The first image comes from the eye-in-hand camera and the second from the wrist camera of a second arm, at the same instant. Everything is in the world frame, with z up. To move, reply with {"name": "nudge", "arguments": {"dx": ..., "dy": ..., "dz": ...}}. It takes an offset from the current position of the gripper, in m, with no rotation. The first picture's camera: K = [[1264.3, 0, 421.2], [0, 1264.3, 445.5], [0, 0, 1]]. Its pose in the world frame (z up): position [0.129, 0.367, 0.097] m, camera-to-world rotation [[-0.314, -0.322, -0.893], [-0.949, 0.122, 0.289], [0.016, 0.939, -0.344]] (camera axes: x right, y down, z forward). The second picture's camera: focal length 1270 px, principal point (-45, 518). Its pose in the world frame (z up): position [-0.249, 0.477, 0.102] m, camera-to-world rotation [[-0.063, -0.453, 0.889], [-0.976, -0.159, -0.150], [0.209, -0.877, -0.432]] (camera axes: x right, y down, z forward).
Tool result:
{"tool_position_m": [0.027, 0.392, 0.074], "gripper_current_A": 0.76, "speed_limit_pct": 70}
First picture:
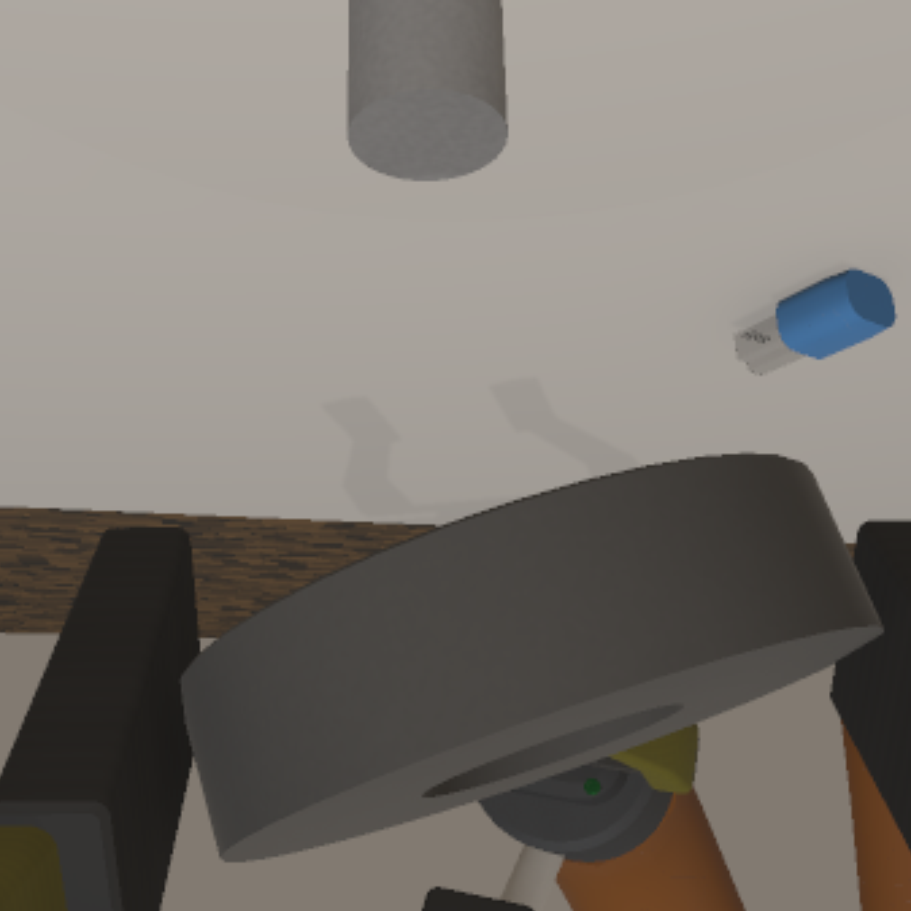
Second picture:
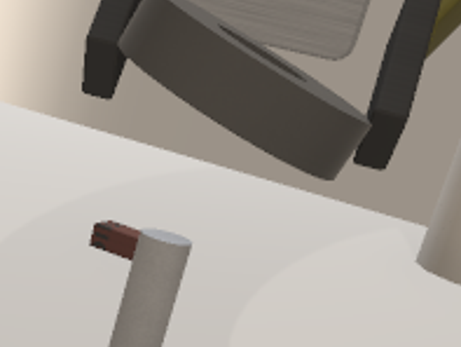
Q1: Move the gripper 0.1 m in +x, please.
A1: {"name": "nudge", "arguments": {"dx": 0.100, "dy": 0.000, "dz": 0.000}}
